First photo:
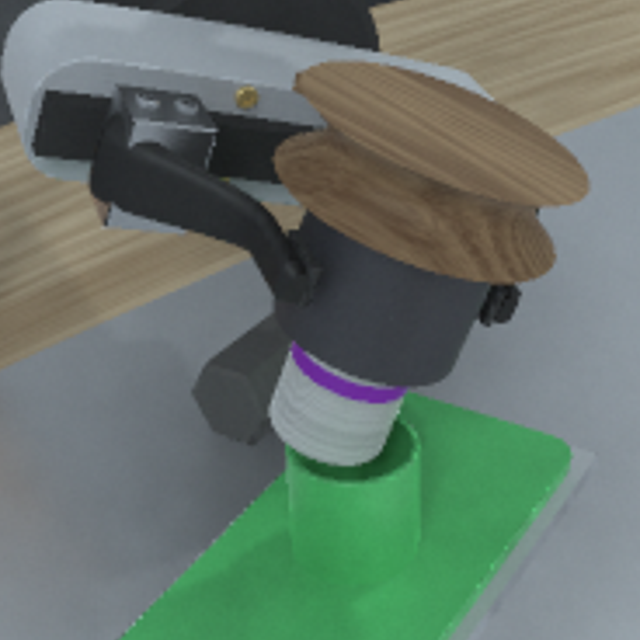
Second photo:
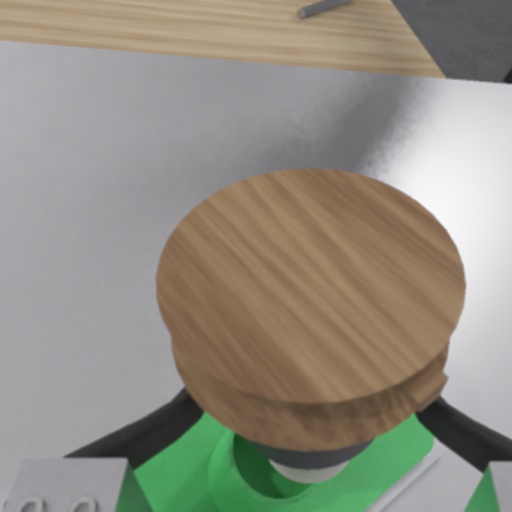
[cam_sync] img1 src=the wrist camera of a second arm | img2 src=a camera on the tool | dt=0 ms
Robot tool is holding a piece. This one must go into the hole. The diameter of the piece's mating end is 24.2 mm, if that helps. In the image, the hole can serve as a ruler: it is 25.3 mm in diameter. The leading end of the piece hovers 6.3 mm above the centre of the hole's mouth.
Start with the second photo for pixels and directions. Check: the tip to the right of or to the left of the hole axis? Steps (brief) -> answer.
Tip at [309, 437], hole at [278, 446]
Gap along the axis ≈ 6.3 mm
Pushed straight in, it lands at [301, 444]
Its miss has a component of 22.9 px right
Scale that way ≈ 3.55 px/mm
Offset = 22.9 / 3.55 = 6.5 mm
=> Right

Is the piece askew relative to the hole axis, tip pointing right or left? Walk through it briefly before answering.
Tip at [309, 437]
50 mm back along its center line: [311, 323]
If it were straight, that would be at [391, 356]
The difference has a component of 74.8 px left
At about 4.7 px/mm, that's 74.8 / 4.7 = 15.9 mm
Its rear end leans asin(15.9 / 50) = 19° that way, so its tip points right
=> Right

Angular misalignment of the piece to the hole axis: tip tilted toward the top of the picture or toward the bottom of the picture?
Down

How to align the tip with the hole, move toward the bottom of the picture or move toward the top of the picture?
Down

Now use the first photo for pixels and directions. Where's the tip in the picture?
[325, 429]

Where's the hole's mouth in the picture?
[352, 443]

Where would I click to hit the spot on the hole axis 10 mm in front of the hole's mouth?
[351, 403]

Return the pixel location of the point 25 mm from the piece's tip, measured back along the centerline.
[365, 327]

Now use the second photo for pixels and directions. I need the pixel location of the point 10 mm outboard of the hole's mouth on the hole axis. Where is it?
[290, 434]

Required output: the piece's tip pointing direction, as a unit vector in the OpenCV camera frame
[-0.02, 0.74, 0.67]

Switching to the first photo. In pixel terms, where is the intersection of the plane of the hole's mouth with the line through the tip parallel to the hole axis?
[326, 454]
